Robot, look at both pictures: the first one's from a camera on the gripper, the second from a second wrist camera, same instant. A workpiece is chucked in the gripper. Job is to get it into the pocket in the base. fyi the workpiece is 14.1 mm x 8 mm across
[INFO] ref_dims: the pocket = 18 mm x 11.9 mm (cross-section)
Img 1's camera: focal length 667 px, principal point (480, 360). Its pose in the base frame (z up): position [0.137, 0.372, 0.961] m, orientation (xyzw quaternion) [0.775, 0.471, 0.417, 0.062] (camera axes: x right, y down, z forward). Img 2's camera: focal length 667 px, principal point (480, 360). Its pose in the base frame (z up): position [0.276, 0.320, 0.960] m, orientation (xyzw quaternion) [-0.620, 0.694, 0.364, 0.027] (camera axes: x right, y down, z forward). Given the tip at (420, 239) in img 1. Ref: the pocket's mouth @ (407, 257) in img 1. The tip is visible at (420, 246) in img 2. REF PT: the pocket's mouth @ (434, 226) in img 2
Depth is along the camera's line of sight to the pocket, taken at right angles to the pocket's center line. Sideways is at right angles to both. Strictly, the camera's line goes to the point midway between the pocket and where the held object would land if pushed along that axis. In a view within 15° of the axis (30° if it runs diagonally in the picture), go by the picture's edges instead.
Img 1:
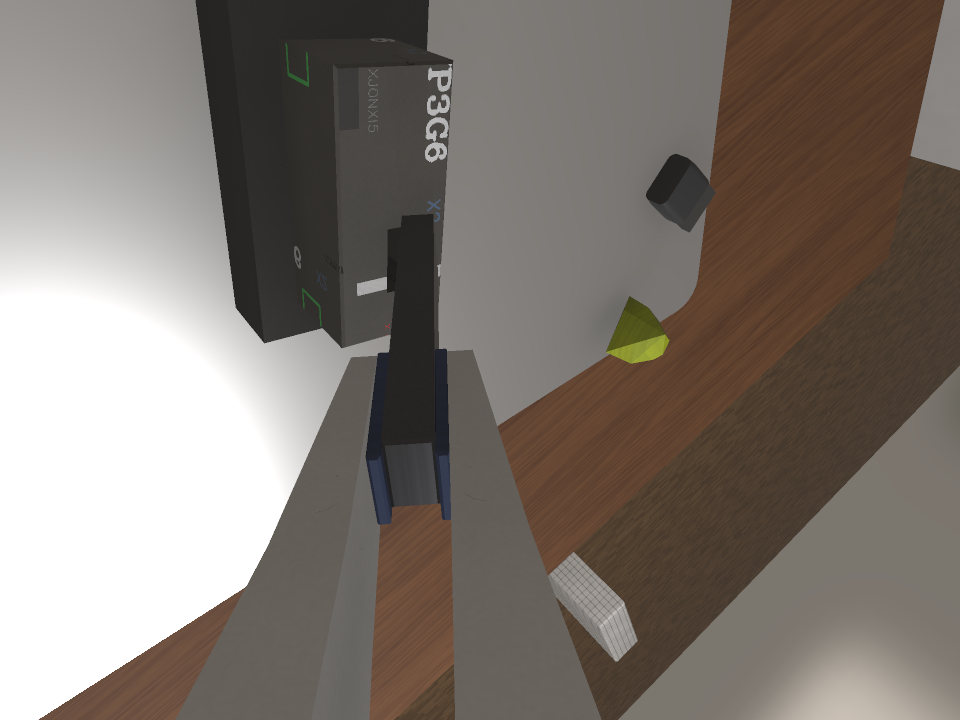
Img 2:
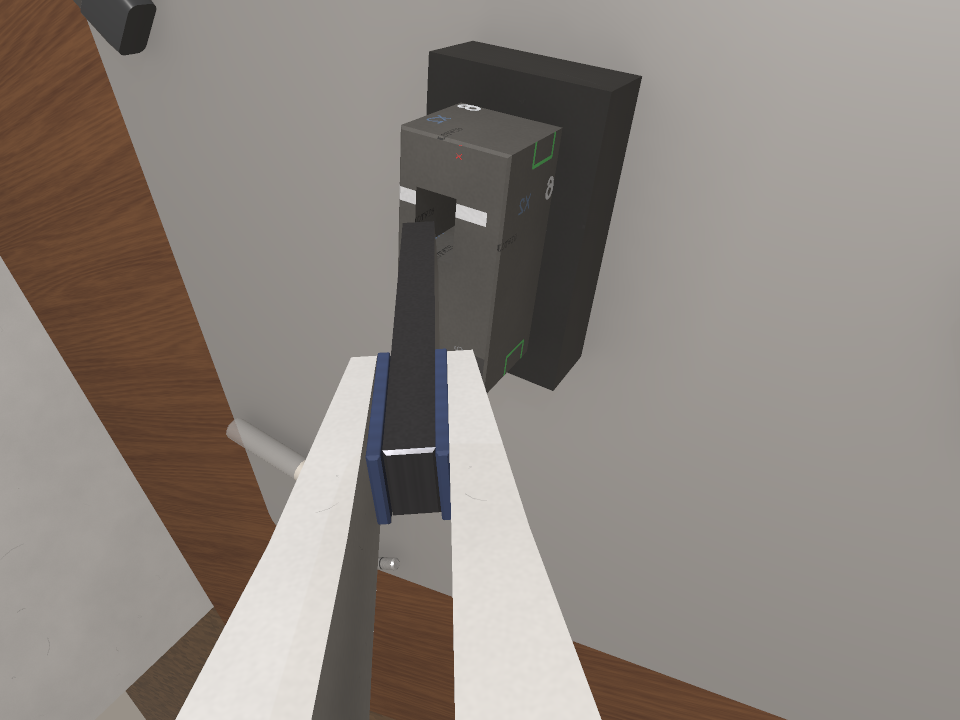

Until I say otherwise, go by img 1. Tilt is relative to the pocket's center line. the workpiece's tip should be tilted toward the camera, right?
yes
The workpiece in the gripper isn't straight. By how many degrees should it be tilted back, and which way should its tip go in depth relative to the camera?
25°, tip toward the camera
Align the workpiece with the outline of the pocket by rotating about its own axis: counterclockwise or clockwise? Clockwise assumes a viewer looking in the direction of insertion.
Clockwise
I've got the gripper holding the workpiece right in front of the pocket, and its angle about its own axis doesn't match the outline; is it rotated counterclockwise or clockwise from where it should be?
It's rotated 7° counterclockwise from where it should be.
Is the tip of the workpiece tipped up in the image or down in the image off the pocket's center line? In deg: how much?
21° up
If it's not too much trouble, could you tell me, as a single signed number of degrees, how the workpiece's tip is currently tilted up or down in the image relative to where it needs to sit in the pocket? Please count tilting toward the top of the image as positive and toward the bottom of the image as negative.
+21°
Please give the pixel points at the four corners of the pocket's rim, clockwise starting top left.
(387, 229), (427, 222), (424, 283), (386, 292)
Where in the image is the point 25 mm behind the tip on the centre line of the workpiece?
(418, 286)
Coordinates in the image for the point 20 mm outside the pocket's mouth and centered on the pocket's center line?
(449, 289)
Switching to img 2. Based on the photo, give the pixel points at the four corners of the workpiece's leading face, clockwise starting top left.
(405, 224), (432, 222), (436, 268), (410, 269)
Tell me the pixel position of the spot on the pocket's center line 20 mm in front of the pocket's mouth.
(388, 253)
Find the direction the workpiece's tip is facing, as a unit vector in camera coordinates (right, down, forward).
[-0.06, -0.57, 0.82]
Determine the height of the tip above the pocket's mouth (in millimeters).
2
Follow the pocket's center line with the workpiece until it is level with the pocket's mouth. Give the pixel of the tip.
(425, 243)
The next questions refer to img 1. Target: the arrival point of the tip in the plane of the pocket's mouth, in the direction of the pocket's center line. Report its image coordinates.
(415, 236)
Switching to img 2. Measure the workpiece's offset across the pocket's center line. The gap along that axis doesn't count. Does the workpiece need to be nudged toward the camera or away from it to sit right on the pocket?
Toward it
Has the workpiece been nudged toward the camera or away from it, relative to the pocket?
Away from it
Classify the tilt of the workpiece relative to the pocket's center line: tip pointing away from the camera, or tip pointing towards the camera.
Away
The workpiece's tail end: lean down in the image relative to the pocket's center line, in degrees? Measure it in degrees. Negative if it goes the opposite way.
20
